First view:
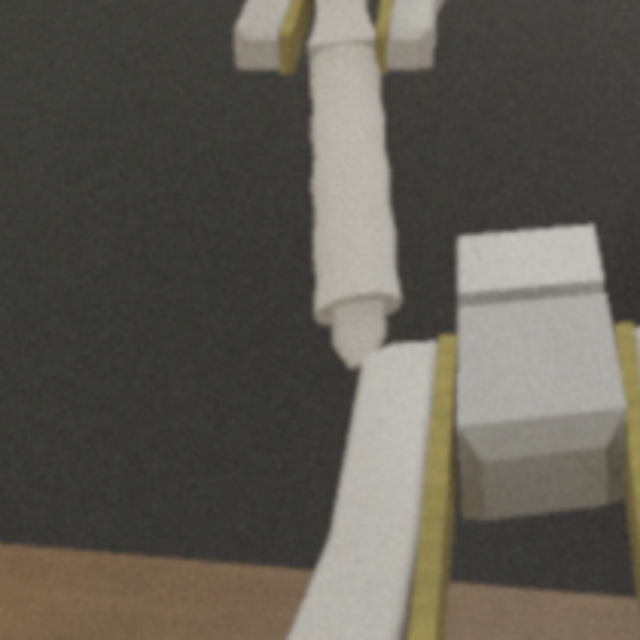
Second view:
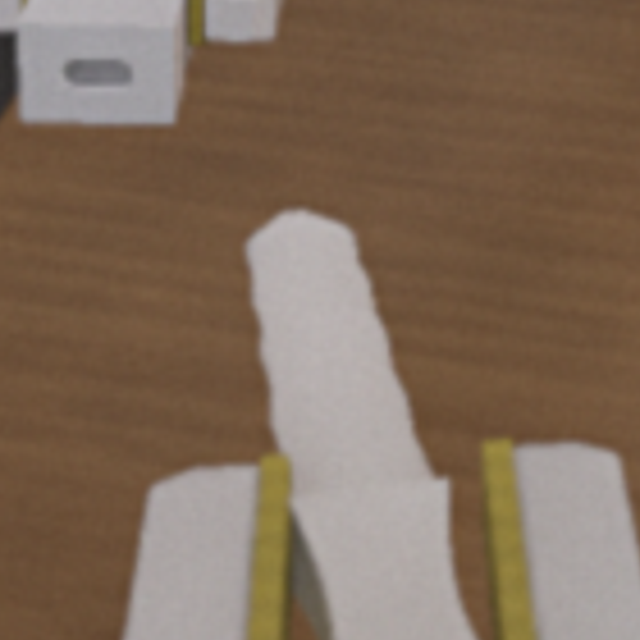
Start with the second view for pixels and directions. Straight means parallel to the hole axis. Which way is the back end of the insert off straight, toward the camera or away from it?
Toward the camera, by 13.8°.

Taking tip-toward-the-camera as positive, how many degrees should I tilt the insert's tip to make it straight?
13.8 degrees

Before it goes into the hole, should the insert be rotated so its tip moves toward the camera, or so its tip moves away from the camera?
It should be rotated so its tip moves toward the camera.

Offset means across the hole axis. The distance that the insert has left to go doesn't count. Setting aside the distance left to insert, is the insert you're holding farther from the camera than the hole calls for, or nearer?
Farther

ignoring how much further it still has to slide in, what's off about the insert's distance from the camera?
it's too far

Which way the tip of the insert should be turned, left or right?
It should be turned to the right.

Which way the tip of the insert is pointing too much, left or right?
It points too much to the left.

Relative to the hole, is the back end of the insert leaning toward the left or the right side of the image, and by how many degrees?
Toward the right side, 5.0 degrees

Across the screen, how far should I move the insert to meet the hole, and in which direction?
19.0 mm to the left

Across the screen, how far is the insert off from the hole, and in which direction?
19.0 mm to the right

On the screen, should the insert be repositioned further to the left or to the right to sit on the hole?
It should be repositioned further to the left.
